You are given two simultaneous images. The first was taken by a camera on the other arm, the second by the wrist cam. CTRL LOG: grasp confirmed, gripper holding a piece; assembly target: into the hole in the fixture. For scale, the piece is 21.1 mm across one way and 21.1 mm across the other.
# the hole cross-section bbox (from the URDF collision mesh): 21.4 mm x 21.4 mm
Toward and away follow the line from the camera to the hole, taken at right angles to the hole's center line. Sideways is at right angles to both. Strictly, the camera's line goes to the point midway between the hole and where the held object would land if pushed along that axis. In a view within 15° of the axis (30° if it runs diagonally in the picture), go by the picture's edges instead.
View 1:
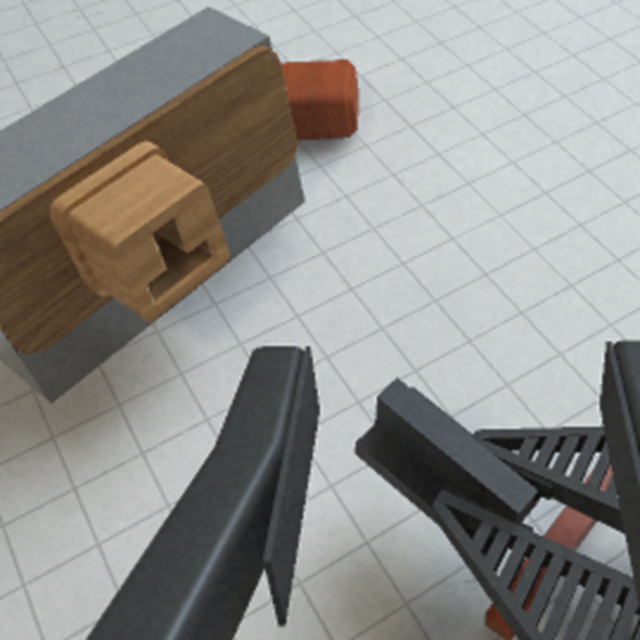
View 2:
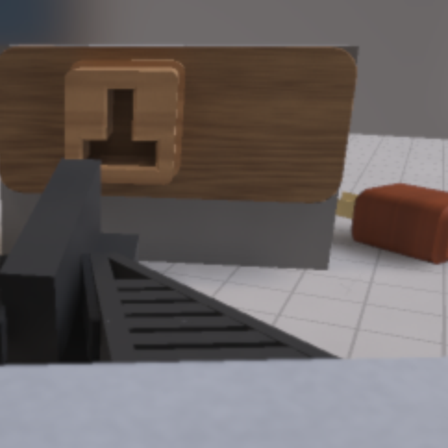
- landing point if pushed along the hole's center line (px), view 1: [182, 268]
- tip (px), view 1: [385, 406]

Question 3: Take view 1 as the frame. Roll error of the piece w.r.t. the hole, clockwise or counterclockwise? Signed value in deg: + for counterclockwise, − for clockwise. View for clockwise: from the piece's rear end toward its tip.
0
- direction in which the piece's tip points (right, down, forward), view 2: [0.18, -0.49, 0.85]
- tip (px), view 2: [82, 214]

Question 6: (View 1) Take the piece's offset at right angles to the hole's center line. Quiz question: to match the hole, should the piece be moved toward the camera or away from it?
Toward it

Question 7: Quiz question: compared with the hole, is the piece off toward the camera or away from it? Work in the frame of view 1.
Away from it
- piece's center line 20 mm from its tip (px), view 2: [62, 265]
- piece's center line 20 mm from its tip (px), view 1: [447, 458]
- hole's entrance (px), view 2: [119, 128]
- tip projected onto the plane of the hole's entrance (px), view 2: [119, 150]
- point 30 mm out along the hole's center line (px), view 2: [108, 144]

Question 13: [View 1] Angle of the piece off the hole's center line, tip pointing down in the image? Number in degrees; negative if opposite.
-5
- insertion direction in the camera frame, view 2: [0.16, -0.34, 0.93]

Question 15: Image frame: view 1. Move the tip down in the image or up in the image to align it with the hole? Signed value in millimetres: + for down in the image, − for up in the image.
-2

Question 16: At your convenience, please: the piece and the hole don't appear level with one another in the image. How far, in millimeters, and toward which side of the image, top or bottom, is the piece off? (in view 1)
Toward the bottom, 2 mm
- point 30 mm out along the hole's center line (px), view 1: [251, 305]
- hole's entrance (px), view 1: [176, 254]

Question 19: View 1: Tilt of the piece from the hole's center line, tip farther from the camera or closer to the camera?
closer

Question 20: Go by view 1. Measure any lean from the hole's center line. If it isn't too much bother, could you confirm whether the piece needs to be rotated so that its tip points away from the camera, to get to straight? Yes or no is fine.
Yes
